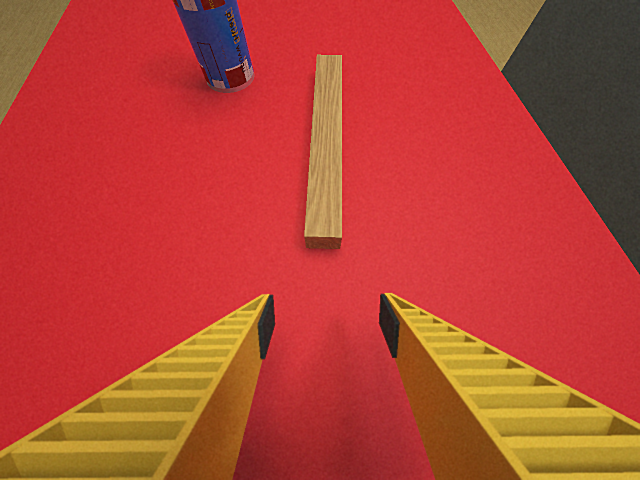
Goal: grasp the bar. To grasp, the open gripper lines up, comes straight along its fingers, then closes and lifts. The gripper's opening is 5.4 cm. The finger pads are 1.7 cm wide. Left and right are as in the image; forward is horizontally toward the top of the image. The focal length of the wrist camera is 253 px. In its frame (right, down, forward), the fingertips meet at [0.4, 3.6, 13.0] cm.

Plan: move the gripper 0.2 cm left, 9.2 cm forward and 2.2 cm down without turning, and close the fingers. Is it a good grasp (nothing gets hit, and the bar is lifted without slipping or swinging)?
Yes.

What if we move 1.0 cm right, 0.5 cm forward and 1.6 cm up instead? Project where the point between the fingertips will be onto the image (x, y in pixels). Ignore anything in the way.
[348, 291]

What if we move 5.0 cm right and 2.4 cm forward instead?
[415, 263]

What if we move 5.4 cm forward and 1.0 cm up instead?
[326, 208]

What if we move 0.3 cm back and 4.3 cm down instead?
[325, 325]

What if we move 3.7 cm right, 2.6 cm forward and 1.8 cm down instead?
[384, 270]

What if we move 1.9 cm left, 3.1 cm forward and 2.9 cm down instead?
[297, 268]

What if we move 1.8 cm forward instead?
[326, 275]

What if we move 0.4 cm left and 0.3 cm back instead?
[319, 315]
